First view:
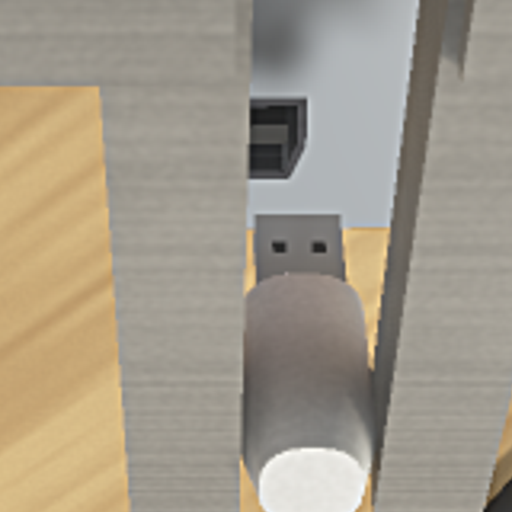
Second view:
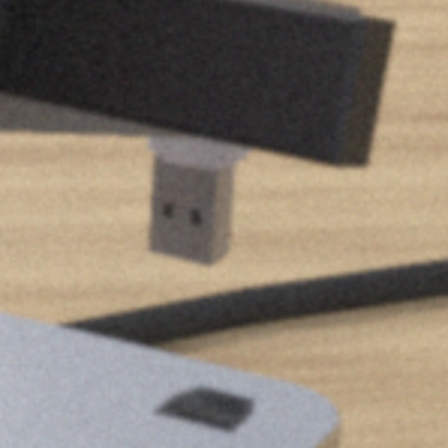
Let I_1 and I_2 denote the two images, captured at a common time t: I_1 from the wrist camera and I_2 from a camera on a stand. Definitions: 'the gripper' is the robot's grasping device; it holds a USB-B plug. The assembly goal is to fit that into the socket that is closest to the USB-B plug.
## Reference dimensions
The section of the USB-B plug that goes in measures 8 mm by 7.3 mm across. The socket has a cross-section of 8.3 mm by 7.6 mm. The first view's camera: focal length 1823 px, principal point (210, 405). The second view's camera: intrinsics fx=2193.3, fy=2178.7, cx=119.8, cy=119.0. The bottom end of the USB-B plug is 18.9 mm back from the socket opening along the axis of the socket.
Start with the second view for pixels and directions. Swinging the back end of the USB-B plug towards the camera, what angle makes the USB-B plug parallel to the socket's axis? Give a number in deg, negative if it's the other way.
-1
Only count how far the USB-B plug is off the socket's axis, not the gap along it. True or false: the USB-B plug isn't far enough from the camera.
False
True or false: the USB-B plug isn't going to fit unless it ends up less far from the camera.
True
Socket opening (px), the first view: (256, 138)
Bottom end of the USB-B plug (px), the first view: (295, 244)
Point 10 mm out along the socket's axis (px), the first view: (261, 191)
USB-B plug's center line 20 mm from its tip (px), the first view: (304, 376)
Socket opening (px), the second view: (209, 407)
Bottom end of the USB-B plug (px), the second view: (194, 250)
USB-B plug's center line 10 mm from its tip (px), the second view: (199, 168)
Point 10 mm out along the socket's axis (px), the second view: (212, 328)
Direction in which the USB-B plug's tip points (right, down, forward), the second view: [-0.05, 0.95, 0.32]
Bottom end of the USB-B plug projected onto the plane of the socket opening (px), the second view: (188, 401)
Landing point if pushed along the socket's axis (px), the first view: (284, 140)
